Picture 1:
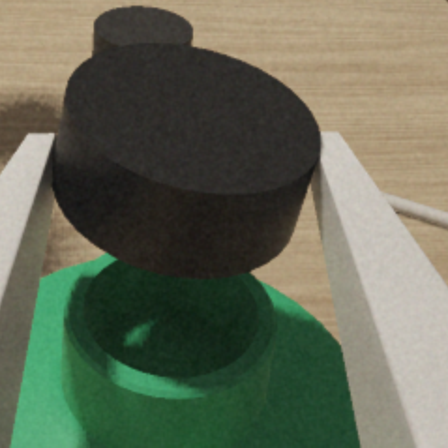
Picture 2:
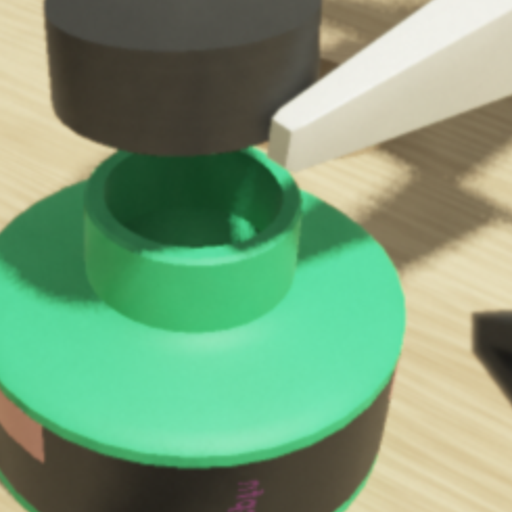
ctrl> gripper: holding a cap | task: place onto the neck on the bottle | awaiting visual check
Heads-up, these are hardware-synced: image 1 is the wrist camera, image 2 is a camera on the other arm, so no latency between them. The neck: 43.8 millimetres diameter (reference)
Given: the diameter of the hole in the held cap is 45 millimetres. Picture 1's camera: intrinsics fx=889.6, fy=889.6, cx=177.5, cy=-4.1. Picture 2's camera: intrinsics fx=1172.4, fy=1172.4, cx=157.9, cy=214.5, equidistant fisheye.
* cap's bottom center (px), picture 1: [174, 189]
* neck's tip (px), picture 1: [171, 307]
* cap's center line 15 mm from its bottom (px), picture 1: [190, 126]
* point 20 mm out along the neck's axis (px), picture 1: [179, 229]
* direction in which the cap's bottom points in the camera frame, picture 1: [-0.20, 0.88, 0.43]
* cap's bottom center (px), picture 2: [185, 92]
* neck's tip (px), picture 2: [193, 191]
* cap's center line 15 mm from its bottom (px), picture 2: [182, 16]
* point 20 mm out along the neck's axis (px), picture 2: [197, 106]
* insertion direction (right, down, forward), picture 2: [-0.02, 0.80, 0.61]
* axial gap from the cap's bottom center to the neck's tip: 25.7 mm
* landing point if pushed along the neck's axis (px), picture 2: [180, 205]
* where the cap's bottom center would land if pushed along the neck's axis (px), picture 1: [164, 289]
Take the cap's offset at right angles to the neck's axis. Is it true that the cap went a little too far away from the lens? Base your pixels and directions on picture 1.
Yes
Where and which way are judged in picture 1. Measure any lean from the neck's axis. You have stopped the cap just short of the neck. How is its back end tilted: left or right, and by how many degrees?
Right, 7°
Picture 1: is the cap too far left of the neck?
yes
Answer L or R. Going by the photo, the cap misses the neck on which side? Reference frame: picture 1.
L
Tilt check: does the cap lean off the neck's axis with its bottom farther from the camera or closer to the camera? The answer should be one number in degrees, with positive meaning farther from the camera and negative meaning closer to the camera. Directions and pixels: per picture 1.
1
